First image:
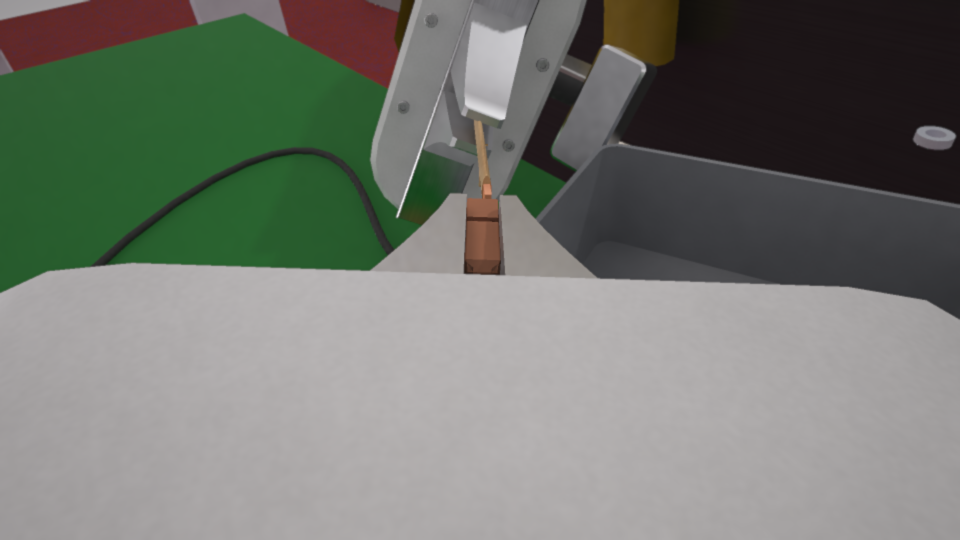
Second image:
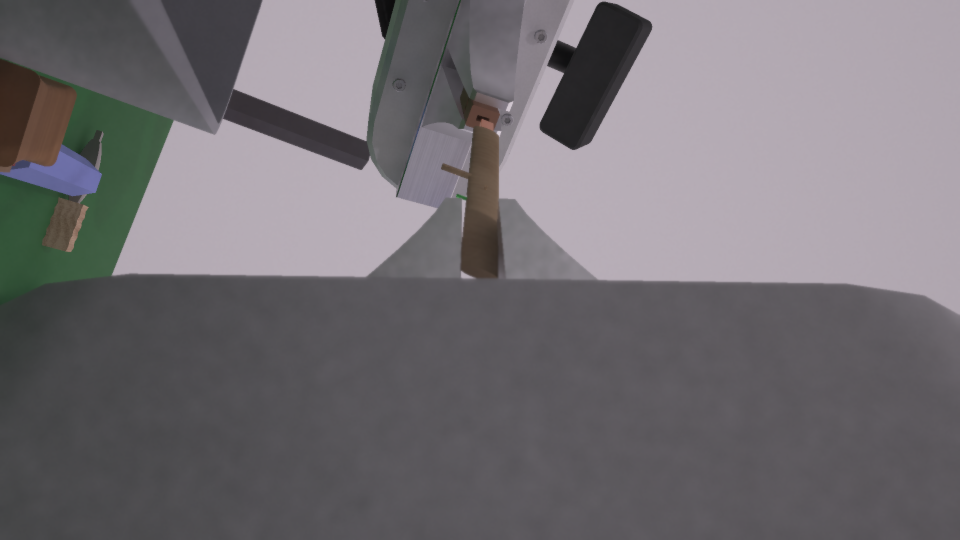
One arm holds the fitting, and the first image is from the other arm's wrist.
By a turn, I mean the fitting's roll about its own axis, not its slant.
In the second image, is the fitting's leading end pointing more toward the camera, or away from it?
away

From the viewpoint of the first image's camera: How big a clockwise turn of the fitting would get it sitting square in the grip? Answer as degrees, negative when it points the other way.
20

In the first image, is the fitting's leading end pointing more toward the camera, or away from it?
toward

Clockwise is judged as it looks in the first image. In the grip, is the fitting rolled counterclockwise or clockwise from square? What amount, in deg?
20° counterclockwise
